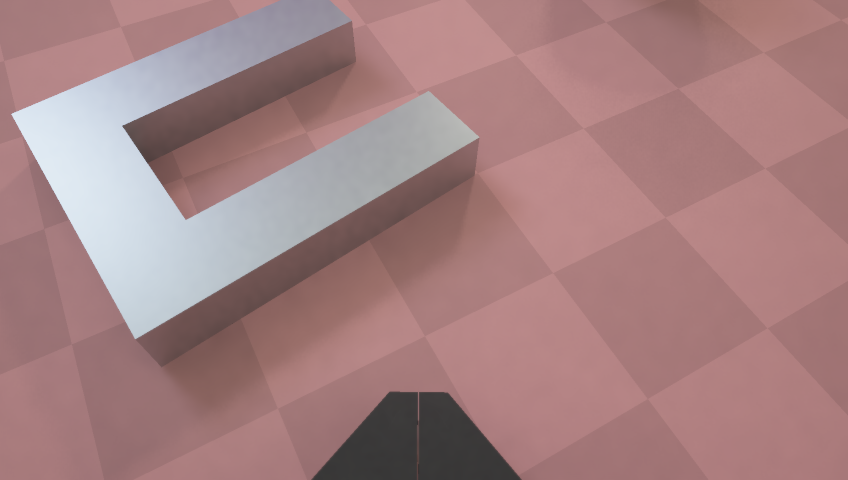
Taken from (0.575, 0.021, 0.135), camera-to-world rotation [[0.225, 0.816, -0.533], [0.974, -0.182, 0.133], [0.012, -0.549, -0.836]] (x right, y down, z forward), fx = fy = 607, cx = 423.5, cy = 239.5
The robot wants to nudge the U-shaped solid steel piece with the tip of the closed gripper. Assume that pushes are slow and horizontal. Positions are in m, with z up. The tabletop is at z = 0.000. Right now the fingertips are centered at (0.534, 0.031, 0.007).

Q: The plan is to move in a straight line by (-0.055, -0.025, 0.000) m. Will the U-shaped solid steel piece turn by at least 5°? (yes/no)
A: no
